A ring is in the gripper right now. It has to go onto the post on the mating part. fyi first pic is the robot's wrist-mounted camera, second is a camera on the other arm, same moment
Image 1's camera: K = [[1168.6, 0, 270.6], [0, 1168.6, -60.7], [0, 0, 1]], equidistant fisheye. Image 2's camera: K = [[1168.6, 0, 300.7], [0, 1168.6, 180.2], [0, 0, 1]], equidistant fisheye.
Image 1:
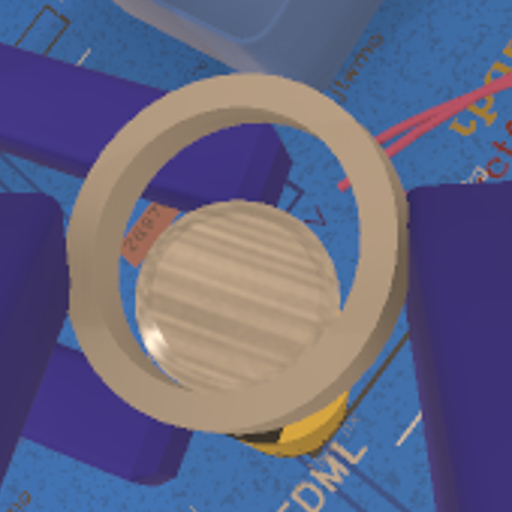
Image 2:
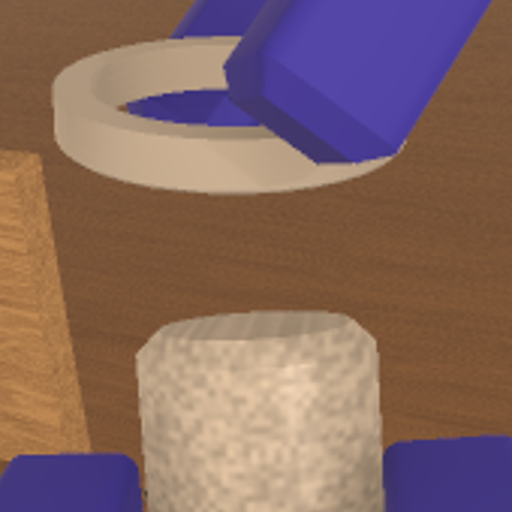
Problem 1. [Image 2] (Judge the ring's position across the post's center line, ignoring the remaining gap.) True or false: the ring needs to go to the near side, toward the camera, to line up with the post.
True

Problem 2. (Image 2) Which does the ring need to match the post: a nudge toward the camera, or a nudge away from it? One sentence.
It needs a nudge toward the camera.

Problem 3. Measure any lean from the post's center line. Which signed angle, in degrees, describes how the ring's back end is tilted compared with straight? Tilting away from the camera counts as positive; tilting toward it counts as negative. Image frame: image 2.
-20°

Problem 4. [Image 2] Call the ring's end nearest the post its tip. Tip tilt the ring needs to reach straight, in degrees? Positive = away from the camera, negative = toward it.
-20°

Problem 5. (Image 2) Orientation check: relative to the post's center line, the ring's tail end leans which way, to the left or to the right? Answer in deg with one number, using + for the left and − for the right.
-4

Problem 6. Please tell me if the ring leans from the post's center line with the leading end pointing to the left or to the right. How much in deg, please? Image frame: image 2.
Left, 4°
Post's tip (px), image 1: (235, 295)
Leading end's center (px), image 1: (242, 257)
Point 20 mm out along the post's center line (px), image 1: (216, 257)
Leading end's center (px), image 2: (230, 129)
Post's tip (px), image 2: (254, 324)
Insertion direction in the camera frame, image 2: [0.06, 1.00, 0.02]
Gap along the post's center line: 16.8 mm
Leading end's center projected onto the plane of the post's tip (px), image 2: (242, 322)
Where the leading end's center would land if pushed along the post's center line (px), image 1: (254, 289)

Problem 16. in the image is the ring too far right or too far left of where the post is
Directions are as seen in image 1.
too far right

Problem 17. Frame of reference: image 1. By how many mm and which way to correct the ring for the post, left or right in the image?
1.9 mm left

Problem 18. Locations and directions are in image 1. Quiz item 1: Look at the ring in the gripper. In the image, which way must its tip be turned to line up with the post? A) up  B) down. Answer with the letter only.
A
